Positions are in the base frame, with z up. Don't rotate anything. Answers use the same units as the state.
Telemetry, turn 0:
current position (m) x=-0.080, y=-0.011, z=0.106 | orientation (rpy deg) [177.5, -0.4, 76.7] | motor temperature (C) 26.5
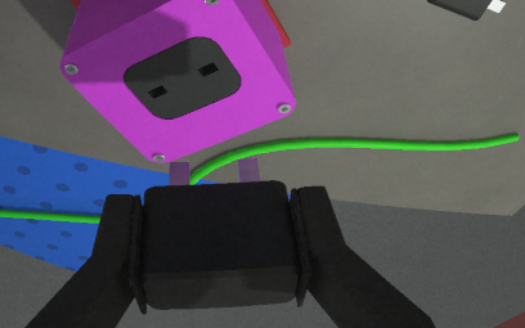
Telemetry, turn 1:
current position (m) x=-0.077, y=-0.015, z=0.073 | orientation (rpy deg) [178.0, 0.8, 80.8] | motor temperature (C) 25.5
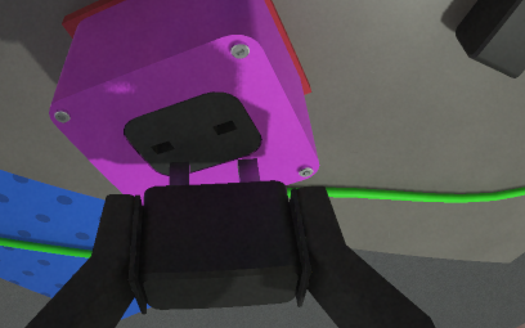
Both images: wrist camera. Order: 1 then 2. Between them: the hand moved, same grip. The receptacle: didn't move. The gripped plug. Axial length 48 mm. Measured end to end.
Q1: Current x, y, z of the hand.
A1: x=-0.077, y=-0.015, z=0.073

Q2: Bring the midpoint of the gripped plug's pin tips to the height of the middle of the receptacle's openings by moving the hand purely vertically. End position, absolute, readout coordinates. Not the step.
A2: x=-0.077, y=-0.015, z=0.070

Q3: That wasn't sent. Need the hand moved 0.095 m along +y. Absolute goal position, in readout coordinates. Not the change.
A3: x=-0.077, y=0.080, z=0.073

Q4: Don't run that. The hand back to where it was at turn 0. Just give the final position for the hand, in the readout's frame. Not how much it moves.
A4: x=-0.080, y=-0.011, z=0.106
